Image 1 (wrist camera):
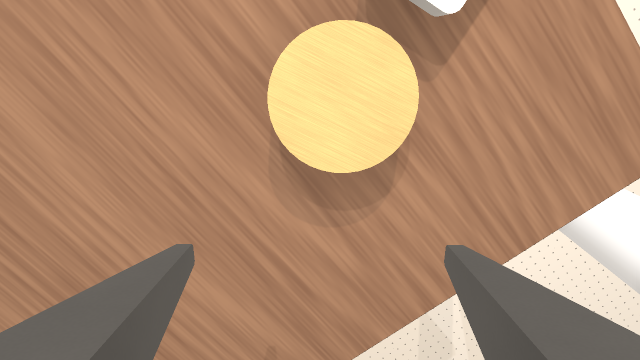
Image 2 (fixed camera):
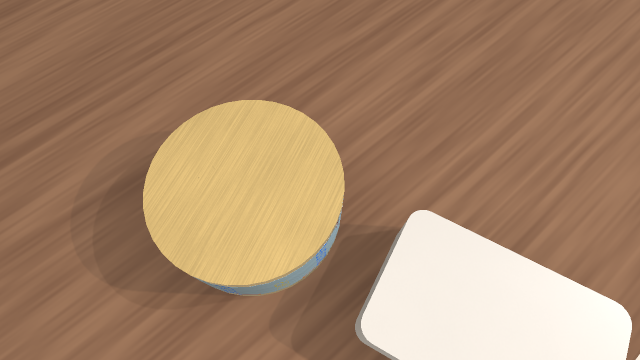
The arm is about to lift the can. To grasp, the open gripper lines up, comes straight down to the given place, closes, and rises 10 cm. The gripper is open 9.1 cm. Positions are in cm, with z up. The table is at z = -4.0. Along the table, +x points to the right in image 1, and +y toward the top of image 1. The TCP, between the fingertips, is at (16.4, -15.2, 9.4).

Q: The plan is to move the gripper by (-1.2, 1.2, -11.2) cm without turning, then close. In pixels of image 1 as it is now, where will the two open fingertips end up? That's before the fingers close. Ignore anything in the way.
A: (225, 145) and (373, 145)

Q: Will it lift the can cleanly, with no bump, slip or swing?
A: No

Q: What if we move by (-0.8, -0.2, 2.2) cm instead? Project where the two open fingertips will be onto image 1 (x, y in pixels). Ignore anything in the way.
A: (148, 294) and (439, 295)

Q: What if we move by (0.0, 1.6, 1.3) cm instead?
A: (176, 227) and (461, 228)
